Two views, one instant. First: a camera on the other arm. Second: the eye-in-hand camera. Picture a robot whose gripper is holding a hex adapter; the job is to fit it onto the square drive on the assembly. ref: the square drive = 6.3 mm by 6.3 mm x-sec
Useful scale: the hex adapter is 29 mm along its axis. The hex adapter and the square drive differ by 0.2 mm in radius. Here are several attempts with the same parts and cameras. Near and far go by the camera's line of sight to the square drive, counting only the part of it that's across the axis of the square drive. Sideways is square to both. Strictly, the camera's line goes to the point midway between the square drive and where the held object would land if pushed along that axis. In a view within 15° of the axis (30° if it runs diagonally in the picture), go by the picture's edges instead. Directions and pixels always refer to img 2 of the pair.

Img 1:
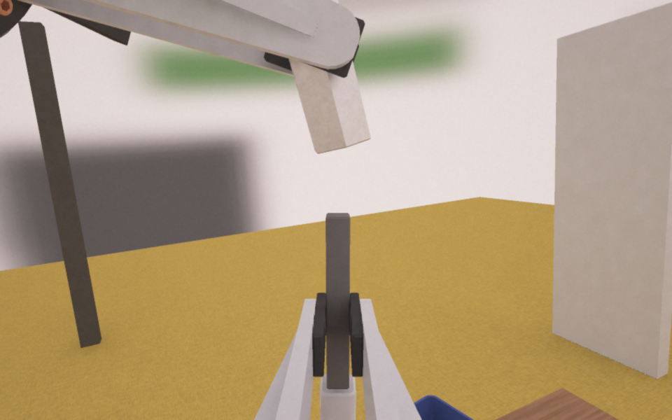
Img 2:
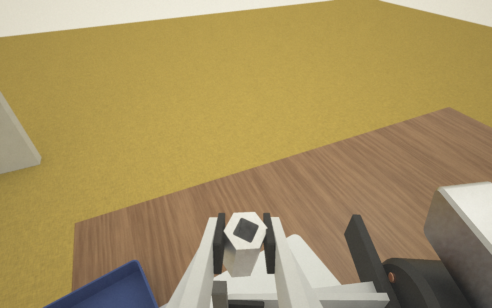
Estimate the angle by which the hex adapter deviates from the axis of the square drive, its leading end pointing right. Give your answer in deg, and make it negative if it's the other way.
-3
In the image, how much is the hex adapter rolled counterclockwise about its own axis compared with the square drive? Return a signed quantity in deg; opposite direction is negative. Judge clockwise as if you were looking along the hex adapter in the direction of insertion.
-23
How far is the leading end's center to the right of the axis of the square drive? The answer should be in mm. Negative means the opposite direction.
+9

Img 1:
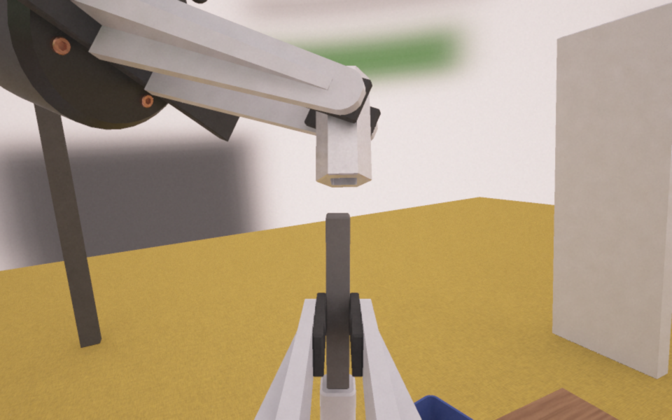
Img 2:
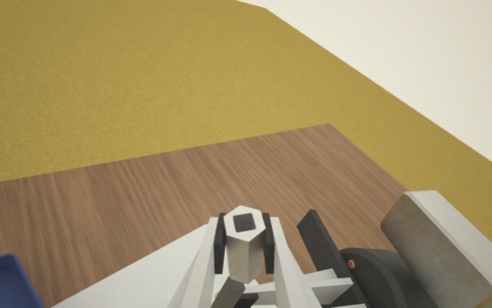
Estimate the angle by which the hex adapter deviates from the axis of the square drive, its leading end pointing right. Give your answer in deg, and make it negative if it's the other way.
+15
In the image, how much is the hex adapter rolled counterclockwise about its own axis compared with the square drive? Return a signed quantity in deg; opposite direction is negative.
-3
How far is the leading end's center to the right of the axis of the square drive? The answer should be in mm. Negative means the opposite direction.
-1

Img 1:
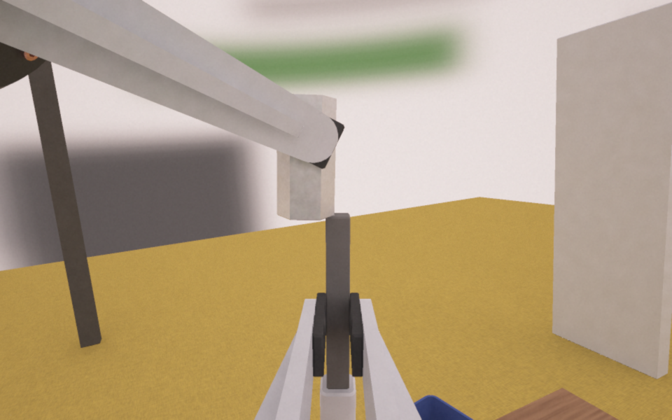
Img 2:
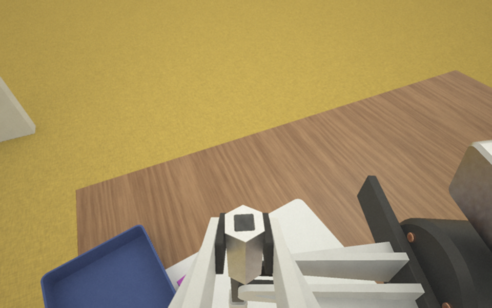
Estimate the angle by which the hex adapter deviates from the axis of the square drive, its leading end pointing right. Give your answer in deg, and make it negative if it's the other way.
0
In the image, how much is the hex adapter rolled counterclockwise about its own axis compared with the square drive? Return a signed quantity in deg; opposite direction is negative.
+3
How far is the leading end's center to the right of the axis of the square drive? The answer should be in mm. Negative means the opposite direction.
+3
